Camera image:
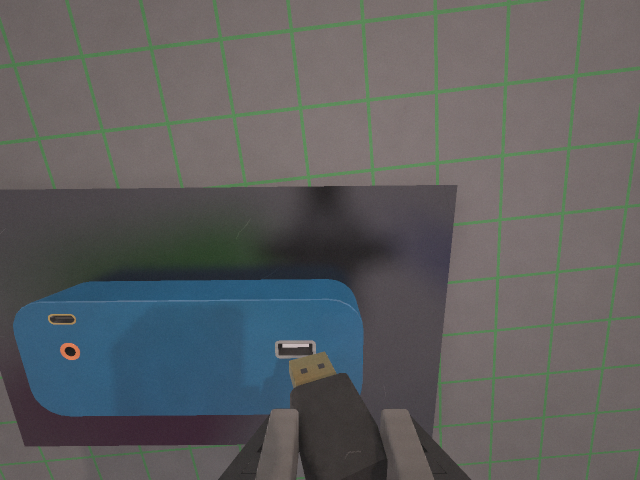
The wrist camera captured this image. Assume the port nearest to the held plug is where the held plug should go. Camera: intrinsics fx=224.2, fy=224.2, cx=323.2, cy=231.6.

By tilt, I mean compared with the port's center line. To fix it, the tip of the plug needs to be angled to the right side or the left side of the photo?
It needs to be angled to the right side.
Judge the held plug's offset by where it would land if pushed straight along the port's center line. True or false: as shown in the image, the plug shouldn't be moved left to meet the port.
False
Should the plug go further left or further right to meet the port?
left
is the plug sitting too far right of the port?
yes
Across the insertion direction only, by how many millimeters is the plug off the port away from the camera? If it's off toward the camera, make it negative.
-3 mm
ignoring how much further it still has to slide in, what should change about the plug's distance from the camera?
make it farther
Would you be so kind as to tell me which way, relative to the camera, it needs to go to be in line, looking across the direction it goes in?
Away from the camera
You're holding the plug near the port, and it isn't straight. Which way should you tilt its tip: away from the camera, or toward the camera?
toward
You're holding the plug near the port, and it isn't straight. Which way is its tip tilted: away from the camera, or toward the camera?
away
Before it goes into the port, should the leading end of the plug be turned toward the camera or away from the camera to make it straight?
toward
